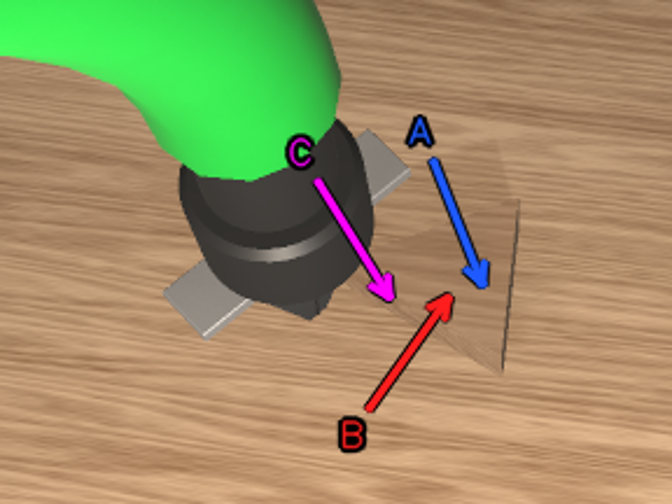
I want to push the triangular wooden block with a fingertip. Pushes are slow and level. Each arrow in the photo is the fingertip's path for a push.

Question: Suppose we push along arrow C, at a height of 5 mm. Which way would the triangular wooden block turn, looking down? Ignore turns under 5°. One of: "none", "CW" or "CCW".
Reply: CCW
